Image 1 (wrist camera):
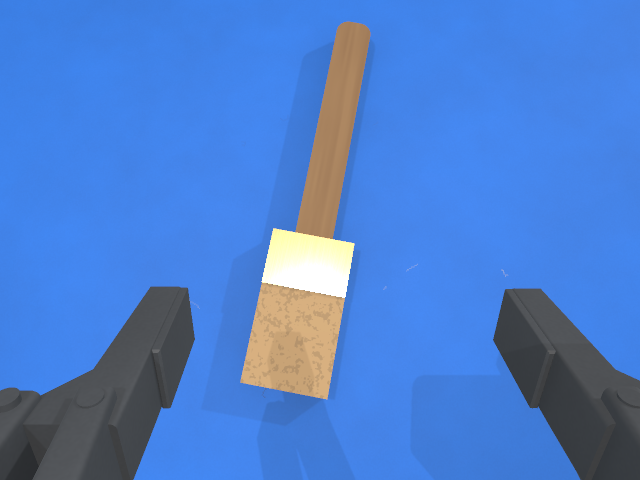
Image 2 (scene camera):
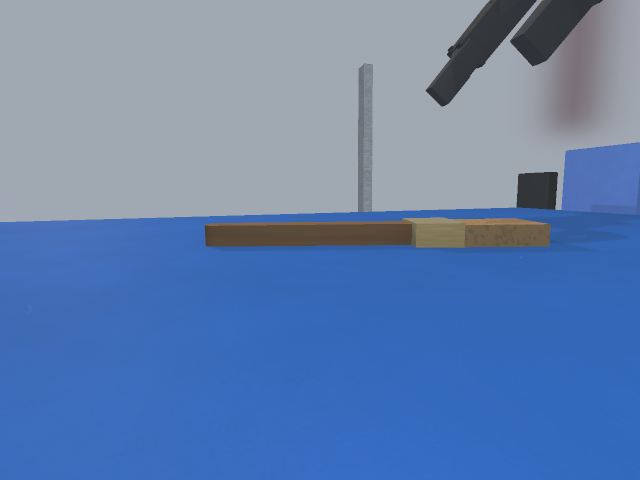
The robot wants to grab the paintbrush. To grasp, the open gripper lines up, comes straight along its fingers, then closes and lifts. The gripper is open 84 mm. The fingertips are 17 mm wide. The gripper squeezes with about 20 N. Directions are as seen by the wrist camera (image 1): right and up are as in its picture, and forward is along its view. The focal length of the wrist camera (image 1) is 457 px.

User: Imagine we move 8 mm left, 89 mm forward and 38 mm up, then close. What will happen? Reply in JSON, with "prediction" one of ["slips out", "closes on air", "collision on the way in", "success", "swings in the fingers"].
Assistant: {"prediction": "slips out"}

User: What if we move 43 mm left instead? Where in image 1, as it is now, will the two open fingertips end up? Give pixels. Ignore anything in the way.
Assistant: (34, 313) and (343, 314)

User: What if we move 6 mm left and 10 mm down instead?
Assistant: (170, 350) and (476, 350)
